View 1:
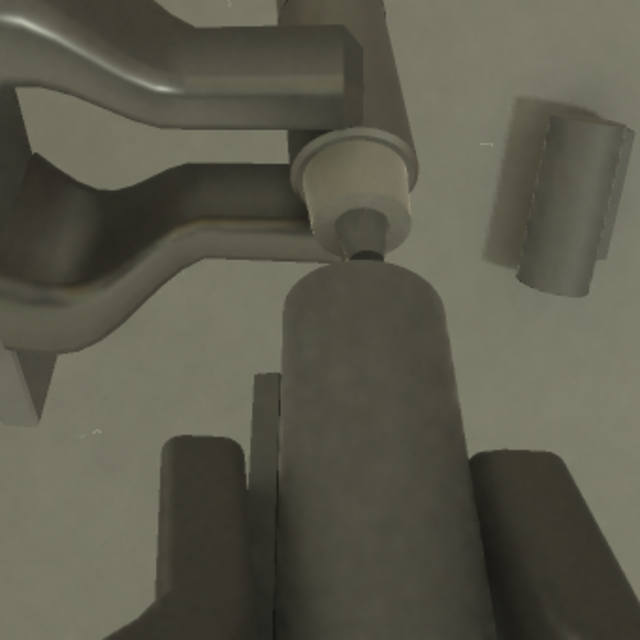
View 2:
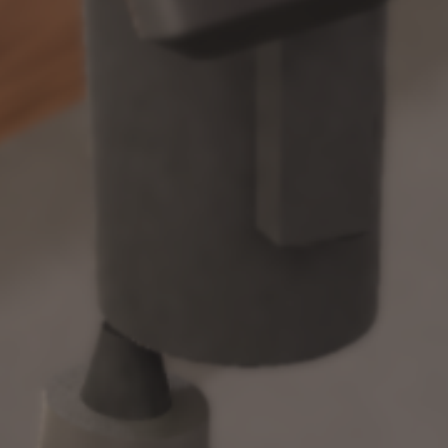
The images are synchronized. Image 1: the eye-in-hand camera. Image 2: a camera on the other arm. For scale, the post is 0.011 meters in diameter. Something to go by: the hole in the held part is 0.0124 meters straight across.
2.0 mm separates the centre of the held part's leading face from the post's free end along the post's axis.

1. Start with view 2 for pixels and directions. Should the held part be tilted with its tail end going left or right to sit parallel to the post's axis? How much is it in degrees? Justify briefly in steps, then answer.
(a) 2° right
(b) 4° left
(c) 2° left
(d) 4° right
Leading end at (232, 300)
10 mm back along its center line: (231, 144)
If it were straight, that would be at (243, 140)
The difference has a component of 12.2 px left
At about 18.56 px/mm, that's 12.2 / 18.56 = 0.7 mm
Its tail end leans asin(0.7 / 10) = 4° that way, so its leading end points right
Answer: d

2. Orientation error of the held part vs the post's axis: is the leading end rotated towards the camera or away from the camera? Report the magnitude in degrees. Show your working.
Leading end at (232, 300)
10 mm back along its center line: (231, 144)
If it were straight, that would be at (243, 140)
The difference has a component of 4.0 px towards the camera
At about 5.14 px/mm, that's 4.0 / 5.14 = 0.8 mm
Its tail end leans asin(0.8 / 10) = 5° that way, so its leading end points away from the camera
Answer: away, 5°

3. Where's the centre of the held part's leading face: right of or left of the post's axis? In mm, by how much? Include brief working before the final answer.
Leading end at (232, 300), post at (129, 326)
Gap along the axis ≈ 2.0 mm
Pushed straight on, it lands at (230, 330)
Its miss has a component of 101.3 px right
Scale that way ≈ 17.44 px/mm
Offset = 101.3 / 17.44 = 5.8 mm
Answer: right, 5.8 mm
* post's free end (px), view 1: (366, 261)
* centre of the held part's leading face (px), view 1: (362, 315)
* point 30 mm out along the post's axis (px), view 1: (410, 556)
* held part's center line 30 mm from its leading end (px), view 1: (380, 600)
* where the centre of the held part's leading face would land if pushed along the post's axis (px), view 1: (360, 300)

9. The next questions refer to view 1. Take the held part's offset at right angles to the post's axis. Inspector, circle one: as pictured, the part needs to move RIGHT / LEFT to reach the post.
Right

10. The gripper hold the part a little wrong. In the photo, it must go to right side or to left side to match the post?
Right side
